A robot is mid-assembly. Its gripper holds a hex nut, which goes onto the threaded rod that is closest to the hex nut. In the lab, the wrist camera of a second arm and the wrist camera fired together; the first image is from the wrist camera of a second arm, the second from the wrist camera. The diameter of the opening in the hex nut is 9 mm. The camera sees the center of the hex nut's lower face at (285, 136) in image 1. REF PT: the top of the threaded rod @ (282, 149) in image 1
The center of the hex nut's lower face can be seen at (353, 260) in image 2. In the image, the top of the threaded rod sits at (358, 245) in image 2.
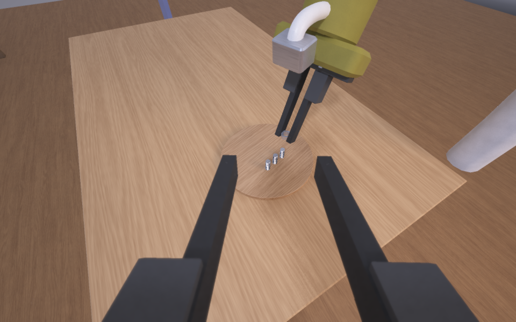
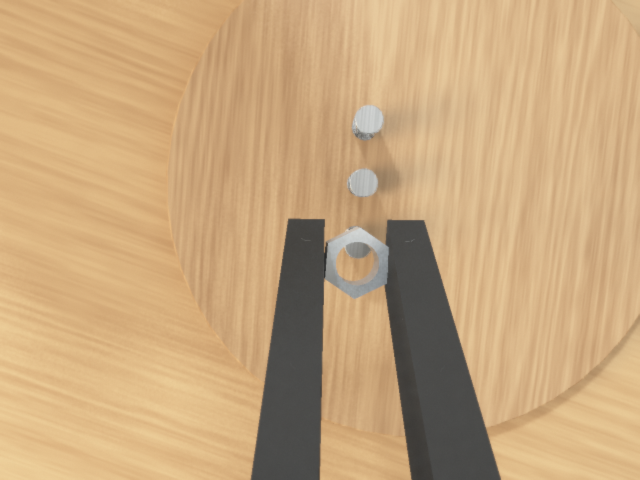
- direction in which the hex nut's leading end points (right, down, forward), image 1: [0.07, 0.60, 0.80]
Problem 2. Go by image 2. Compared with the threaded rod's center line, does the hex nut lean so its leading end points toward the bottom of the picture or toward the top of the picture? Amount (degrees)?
2° down
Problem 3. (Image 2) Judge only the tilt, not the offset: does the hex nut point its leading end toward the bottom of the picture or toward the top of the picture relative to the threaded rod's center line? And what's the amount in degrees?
2° down
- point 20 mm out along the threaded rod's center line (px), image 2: (362, 253)
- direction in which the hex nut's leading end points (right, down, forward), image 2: [-0.06, -0.07, 1.00]
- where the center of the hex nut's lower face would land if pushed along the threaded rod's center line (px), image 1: (284, 150)
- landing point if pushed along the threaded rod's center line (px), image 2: (348, 245)
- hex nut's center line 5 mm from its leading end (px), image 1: (285, 134)
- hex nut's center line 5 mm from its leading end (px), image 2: (356, 262)
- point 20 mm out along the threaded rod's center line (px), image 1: (283, 141)
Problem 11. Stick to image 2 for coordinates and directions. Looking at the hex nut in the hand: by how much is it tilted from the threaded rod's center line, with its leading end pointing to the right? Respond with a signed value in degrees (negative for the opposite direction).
-5
